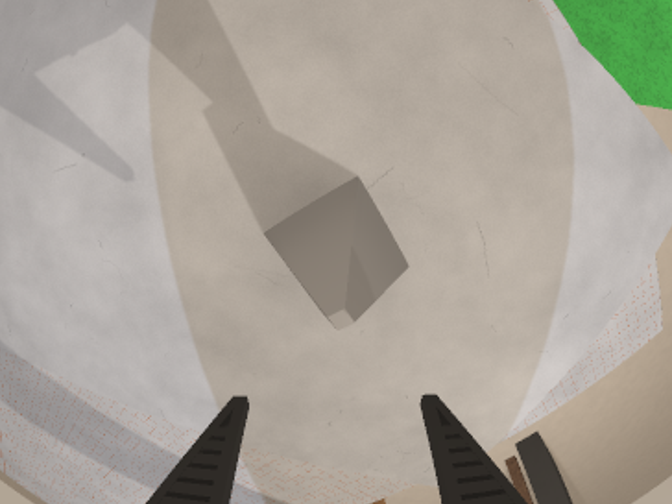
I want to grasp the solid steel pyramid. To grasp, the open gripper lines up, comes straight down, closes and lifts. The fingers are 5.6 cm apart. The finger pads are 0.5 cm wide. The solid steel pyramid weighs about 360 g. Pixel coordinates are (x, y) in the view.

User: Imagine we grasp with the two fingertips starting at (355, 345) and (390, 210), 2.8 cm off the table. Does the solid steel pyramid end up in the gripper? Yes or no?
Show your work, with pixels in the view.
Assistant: Way in: clear.
The fingers overlap it by 1.7 cm from their tips.
They meet a corner or a slope.
That's too steep for friction to hold.
Answer: No
